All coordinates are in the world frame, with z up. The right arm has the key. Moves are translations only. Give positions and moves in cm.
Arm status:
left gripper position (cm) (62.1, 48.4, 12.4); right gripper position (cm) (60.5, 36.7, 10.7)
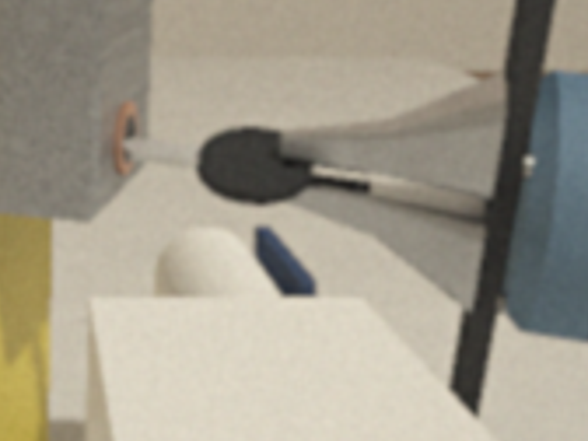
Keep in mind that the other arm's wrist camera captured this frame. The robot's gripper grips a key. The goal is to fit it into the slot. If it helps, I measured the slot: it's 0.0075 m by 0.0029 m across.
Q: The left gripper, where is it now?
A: (62.1, 48.4, 12.4)
